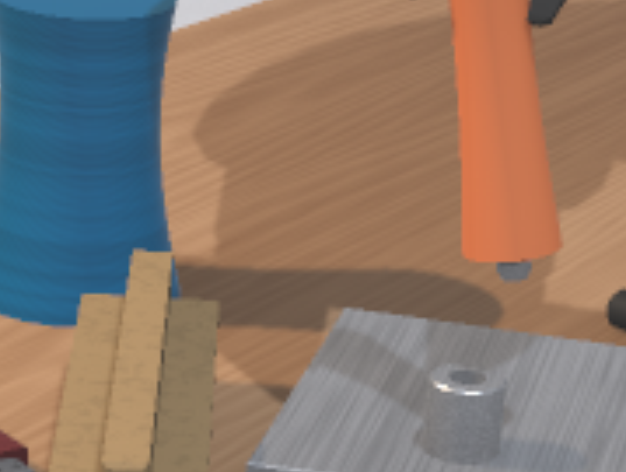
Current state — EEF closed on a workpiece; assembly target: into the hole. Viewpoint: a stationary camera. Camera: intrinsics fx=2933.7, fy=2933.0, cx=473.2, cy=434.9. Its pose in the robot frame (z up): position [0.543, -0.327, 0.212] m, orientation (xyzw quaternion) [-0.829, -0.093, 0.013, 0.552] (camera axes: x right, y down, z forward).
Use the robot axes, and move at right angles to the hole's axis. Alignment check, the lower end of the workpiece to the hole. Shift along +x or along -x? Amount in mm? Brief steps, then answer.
Move right ≈ -6.7 mm, along [0.99, 0.13, 0.00]
Move farther from the camera ≈ -6.4 mm, along [-0.13, 0.99, 0.00]
x: -6.7 × 0.99 + -6.4 × -0.13 = -5.8 mm
Answer: 5.8 mm -x

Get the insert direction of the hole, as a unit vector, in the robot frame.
[0.00, 0.00, -1.00]

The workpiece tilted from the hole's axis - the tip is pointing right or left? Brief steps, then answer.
Tip at [515, 277]
30 mm back along its center line: [499, 108]
If it were straight, that would be at [530, 112]
The difference has a component of 31.4 px left
At about 5.88 px/mm, that's 31.4 / 5.88 = 5.3 mm
Its upper end leans asin(5.3 / 30) = 10° that way, so its tip points right
Answer: right

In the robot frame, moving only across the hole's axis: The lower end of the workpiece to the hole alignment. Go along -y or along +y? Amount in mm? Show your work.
Move right ≈ -6.7 mm, along [0.99, 0.13, 0.00]
Move farther from the camera ≈ -6.4 mm, along [-0.13, 0.99, 0.00]
y: -6.7 × 0.13 + -6.4 × 0.99 = -7.2 mm
Answer: 7.2 mm -y

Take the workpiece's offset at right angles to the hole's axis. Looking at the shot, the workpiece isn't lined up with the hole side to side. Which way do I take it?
Left

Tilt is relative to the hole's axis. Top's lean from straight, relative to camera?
4° away from the camera.

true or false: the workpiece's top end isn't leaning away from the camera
false

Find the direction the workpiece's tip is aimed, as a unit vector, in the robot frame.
[0.19, -0.05, -0.98]

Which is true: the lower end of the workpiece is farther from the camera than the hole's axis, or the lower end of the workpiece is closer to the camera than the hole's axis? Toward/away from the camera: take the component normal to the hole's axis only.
farther
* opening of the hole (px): [467, 377]
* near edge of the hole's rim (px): [466, 384]
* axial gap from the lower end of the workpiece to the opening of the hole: 16.8 mm
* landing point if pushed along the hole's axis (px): [506, 367]
